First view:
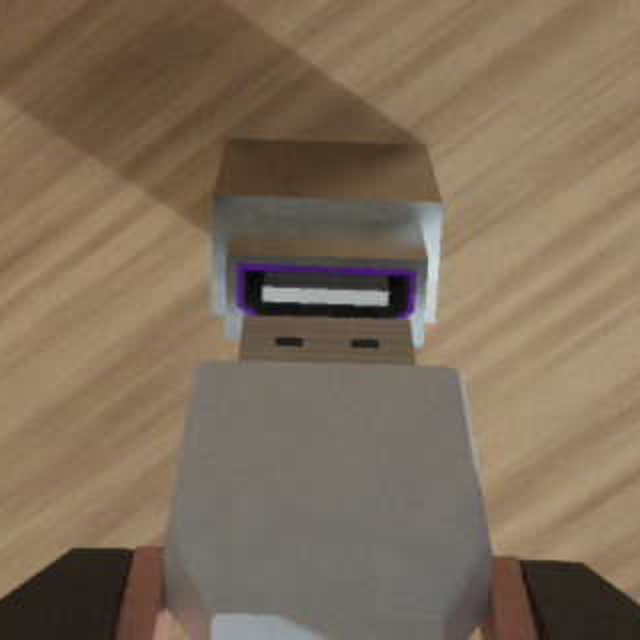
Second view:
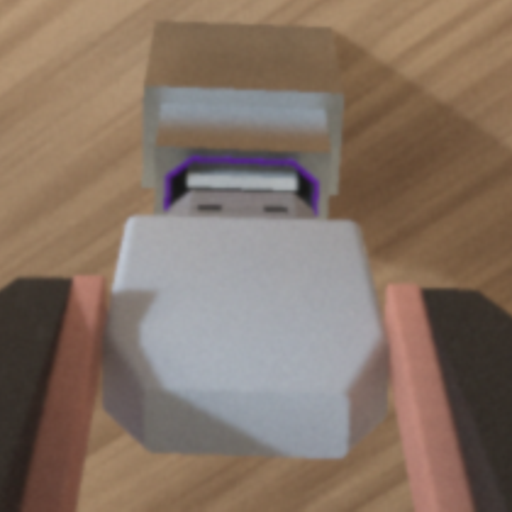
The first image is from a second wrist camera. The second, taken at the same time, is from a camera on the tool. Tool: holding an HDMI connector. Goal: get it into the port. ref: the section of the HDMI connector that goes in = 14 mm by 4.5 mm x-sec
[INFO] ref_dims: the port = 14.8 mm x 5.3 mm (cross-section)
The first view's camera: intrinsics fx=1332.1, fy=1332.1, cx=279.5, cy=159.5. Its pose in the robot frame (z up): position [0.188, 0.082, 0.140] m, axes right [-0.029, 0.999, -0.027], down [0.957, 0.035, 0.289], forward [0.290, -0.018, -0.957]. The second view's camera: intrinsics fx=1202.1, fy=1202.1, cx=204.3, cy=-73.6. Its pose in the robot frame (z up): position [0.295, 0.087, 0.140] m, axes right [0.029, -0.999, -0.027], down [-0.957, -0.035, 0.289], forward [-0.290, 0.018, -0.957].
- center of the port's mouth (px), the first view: [325, 299]
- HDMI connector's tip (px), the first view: [326, 338]
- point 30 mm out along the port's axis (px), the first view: [328, 473]
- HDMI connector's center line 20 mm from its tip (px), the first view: [326, 487]
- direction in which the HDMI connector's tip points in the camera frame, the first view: [0.03, -0.40, 0.91]
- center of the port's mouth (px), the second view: [241, 186]
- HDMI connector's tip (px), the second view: [241, 212]
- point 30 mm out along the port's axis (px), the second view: [242, 376]
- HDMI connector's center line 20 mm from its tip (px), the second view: [243, 313]
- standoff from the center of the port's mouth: 6.6 mm
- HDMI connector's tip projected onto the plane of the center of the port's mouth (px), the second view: [241, 179]
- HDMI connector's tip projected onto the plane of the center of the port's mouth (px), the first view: [325, 308]

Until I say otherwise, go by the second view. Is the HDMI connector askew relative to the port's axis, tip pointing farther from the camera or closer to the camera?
farther

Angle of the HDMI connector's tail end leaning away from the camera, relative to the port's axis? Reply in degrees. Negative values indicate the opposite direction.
-7

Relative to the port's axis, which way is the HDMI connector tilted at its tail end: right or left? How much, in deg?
0°

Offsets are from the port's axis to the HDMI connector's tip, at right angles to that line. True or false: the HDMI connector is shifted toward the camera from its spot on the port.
True

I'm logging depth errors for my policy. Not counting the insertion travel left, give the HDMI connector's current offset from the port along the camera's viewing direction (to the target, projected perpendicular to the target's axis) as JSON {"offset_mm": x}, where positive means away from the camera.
{"offset_mm": -0.8}

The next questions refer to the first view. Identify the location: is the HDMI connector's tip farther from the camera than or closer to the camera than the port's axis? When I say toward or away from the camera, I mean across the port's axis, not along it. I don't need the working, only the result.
farther

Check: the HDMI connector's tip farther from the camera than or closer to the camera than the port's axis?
farther
